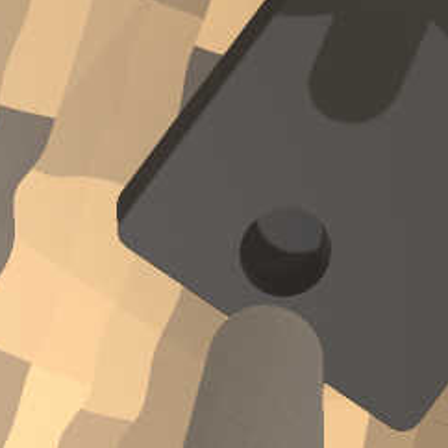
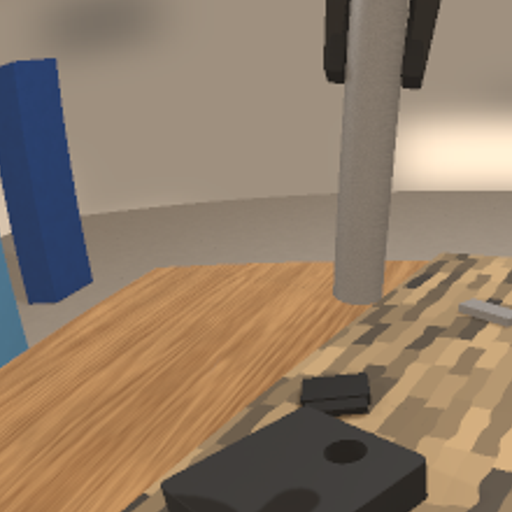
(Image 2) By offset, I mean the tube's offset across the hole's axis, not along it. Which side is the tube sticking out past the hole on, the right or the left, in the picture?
right
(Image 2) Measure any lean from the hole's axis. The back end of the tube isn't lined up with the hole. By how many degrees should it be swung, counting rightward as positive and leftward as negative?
-8°
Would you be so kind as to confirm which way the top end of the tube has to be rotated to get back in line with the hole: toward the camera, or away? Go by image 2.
Away
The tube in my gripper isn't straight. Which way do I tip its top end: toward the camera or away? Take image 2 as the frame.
Away from the camera.
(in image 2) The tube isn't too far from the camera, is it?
No, it isn't.
